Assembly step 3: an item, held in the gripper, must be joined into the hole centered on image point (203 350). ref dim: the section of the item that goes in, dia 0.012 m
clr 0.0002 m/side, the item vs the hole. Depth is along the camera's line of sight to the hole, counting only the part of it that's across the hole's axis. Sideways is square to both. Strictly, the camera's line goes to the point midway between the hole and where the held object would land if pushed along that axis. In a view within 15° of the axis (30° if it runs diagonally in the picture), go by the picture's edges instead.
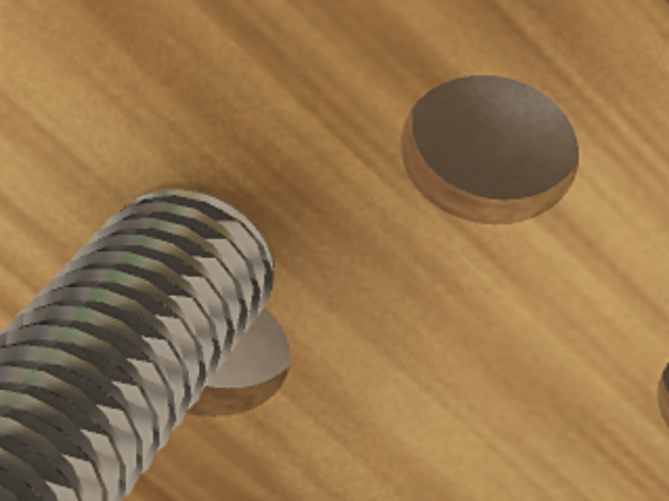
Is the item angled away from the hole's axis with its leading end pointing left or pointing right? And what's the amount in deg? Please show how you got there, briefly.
Leading end at (194, 256)
20 mm back along its center line: (38, 442)
If it were straight, that would be at (72, 452)
The difference has a component of 34.6 px left
At about 18.03 px/mm, that's 34.6 / 18.03 = 1.9 mm
Its rear end leans asin(1.9 / 20) = 5° that way, so its leading end points right
=> Right, 5 degrees
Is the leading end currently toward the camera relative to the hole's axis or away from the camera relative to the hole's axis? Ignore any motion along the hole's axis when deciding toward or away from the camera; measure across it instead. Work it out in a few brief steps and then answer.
Leading end at (194, 256), hole at (203, 350)
Gap along the axis ≈ 2.1 mm
Pushed straight in, it lands at (204, 239)
Its miss has a component of 102.7 px toward the camera
Scale that way ≈ 11.37 px/mm
Offset = 102.7 / 11.37 = 9.0 mm
=> Toward
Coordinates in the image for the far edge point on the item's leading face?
(161, 313)
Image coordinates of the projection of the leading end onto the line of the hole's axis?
(193, 368)
